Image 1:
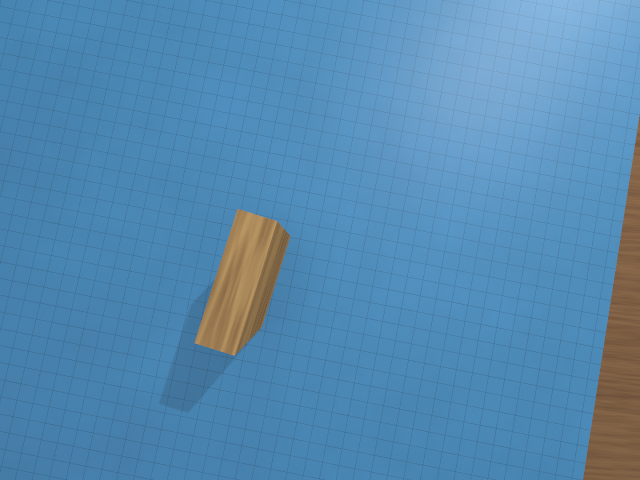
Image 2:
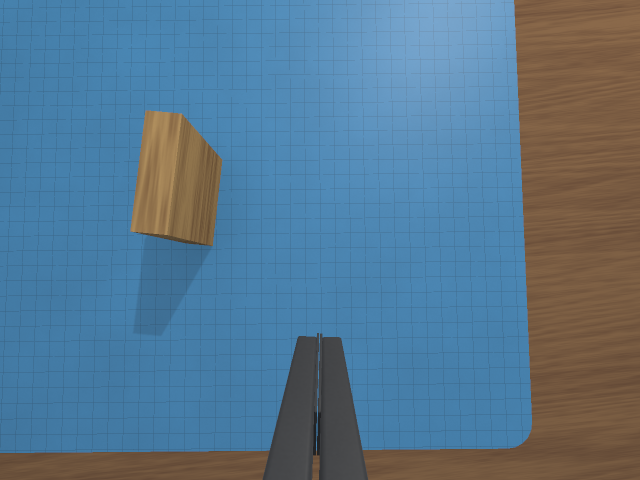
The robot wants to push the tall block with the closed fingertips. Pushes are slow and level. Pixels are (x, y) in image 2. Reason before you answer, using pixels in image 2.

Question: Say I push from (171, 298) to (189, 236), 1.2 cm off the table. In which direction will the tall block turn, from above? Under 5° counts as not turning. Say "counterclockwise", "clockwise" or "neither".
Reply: Center of mass: (184, 189)
The line of the push goes through the center of mass.
That leaves almost no lever to turn it.
Answer: neither
